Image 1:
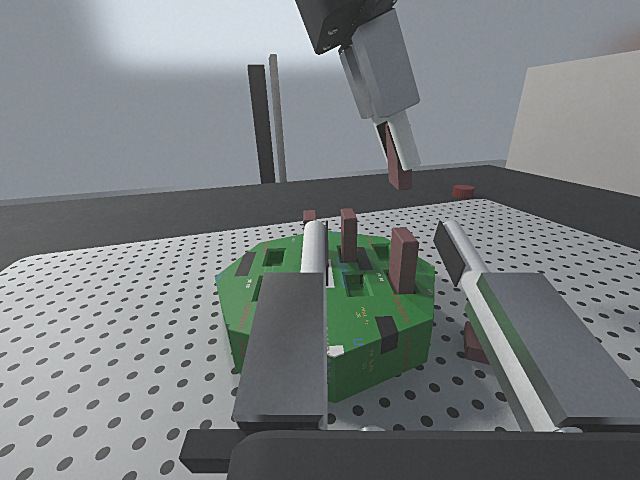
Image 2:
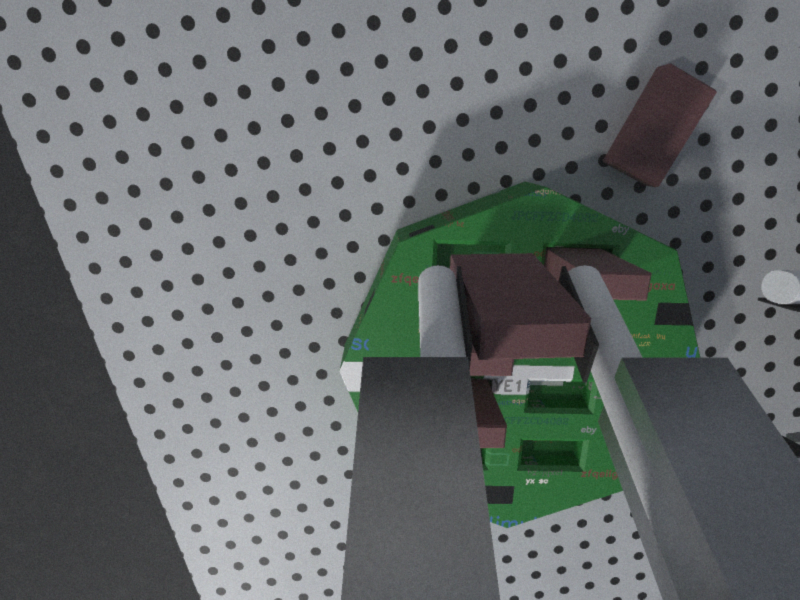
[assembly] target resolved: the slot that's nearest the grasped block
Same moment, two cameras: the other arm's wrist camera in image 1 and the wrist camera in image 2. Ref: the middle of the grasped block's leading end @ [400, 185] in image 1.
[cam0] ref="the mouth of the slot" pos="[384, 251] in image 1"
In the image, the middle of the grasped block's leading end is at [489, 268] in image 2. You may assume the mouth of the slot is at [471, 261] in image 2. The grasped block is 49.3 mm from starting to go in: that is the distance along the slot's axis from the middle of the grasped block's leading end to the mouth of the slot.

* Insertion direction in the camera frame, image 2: [-0.03, -0.29, 0.96]
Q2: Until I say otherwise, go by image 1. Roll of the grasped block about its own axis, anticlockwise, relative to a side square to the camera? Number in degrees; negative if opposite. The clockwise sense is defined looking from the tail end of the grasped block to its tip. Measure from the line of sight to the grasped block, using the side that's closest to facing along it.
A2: +17
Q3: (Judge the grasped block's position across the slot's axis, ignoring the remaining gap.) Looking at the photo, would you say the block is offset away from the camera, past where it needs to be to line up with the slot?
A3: Yes
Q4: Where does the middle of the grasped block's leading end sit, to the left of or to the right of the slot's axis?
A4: Right
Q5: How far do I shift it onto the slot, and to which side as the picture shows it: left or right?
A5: 7.4 mm to the left
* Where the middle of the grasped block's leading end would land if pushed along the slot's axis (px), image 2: [464, 238]
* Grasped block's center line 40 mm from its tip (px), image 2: [534, 338]
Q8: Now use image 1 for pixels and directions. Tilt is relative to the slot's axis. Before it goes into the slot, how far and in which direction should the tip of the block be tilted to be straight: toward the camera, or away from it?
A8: 5° toward the camera
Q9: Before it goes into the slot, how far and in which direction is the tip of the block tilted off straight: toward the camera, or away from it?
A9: 5° away from the camera
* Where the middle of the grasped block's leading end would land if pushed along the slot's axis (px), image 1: [395, 249]
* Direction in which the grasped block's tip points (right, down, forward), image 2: [-0.07, -0.42, 0.91]
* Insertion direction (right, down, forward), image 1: [0.03, 0.91, 0.41]
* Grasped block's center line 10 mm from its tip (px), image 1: [399, 171]
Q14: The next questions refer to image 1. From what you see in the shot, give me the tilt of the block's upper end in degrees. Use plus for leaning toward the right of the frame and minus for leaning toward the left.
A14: -7°
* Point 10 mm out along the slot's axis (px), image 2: [475, 267]
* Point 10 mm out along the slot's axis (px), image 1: [385, 239]
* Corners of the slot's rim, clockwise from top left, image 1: [373, 244], [388, 244], [397, 259], [380, 259]
